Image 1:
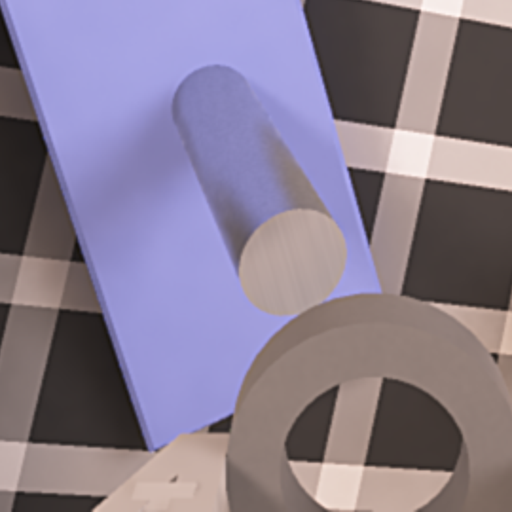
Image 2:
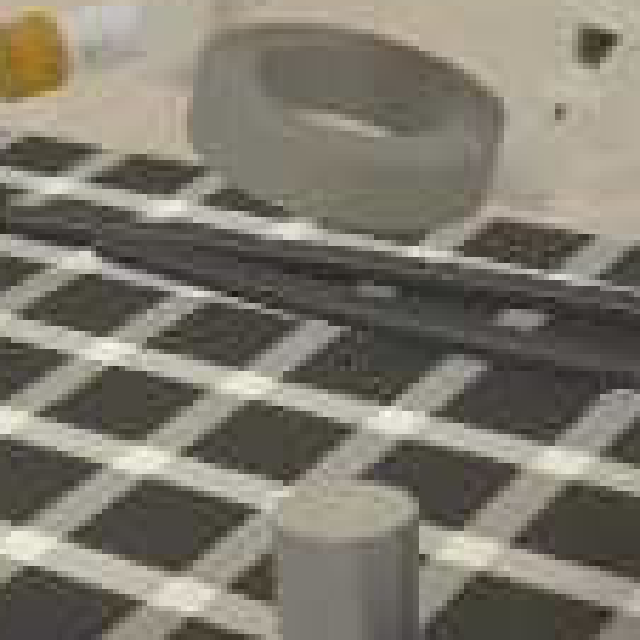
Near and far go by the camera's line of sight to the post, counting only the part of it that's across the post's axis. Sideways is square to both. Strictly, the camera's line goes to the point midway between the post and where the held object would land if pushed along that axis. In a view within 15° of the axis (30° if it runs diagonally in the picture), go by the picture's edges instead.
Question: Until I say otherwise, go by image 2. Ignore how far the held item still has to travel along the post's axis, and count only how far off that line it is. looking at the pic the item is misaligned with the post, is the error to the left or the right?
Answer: to the right
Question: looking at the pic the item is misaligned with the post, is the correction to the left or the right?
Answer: to the left
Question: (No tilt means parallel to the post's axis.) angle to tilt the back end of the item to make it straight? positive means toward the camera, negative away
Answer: -11°
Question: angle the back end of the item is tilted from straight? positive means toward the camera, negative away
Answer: +11°
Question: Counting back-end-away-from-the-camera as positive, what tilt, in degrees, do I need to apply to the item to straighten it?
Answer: 11 degrees
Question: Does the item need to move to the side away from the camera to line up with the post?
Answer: Yes
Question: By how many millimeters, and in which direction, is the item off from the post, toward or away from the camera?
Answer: 1 mm toward the camera
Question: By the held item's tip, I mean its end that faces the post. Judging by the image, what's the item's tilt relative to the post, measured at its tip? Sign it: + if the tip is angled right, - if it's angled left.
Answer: -15°
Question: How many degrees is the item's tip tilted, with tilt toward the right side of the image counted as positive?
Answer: -15°
